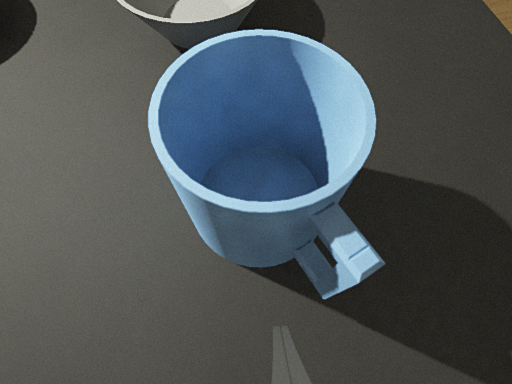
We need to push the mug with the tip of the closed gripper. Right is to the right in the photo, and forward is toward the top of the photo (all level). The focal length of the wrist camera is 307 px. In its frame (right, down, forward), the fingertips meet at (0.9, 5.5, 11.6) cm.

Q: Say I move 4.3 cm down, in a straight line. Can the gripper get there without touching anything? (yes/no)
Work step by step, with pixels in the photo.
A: Path of the gripper's tip: (279, 336) to (273, 336)
Height above the table: 5.5 cm to 1.2 cm
Nothing is in the way.
Answer: yes

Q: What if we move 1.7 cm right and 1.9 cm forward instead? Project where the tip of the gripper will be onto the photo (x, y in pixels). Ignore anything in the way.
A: (320, 284)

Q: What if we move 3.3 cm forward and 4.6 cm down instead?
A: (271, 271)
